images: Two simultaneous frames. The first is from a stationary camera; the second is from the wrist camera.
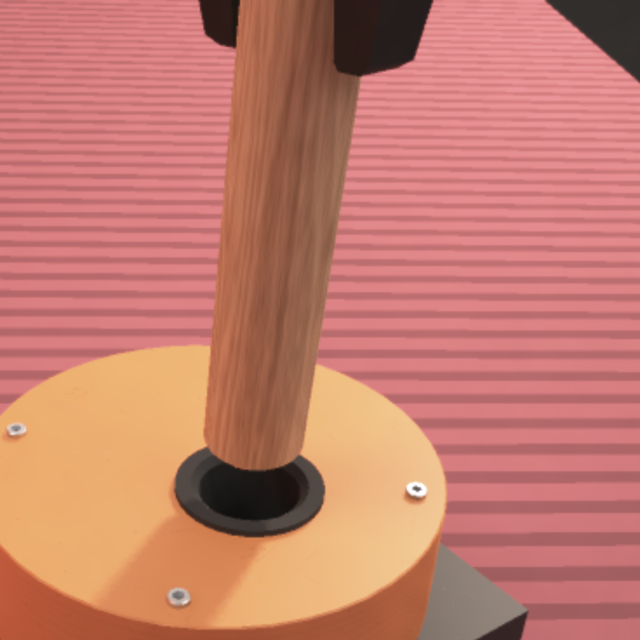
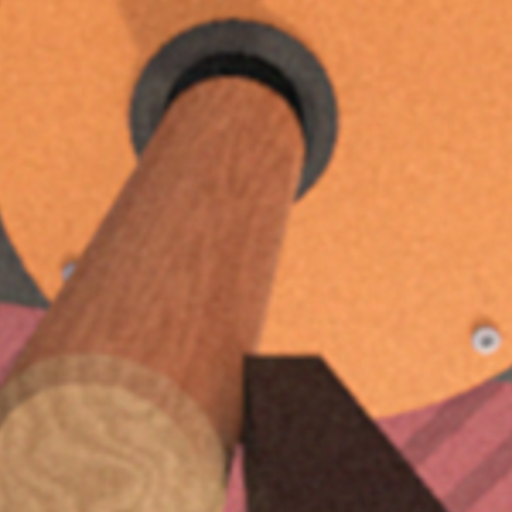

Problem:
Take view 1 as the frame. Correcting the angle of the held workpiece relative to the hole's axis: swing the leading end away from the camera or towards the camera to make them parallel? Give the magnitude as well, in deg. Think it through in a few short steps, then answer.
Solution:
If it were straight, the held workpiece would be seen about 55° from end-on
It's seen about 50° from end-on
Its back end leans 55 - 50 = 5° towards the camera, so its leading end points away from the camera
Answer: 5° towards
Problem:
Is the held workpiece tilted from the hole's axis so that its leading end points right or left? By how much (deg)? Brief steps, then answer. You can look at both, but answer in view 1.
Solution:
Leading end at (253, 442)
50 mm back along its center line: (274, 265)
If it were straight, that would be at (266, 254)
The difference has a component of 8.6 px right
At about 4.63 px/mm, that's 8.6 / 4.63 = 1.9 mm
Its back end leans asin(1.9 / 50) = 2° that way, so its leading end points left
Answer: 2° left
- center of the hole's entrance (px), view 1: (249, 483)
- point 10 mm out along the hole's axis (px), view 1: (252, 450)
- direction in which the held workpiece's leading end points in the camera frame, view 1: [-0.07, 0.77, 0.63]
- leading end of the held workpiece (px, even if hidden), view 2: (231, 146)
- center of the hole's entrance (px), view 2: (233, 123)
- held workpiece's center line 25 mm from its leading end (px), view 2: (213, 191)
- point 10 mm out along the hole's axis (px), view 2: (232, 141)
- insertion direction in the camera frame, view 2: [0.06, -0.31, 0.95]
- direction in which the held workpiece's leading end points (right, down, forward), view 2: [0.15, -0.27, 0.95]
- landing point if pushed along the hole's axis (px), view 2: (233, 123)
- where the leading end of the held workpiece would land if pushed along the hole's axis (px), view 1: (250, 483)
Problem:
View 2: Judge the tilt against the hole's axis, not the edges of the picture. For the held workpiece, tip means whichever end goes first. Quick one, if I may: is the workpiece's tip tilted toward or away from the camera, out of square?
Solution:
Away
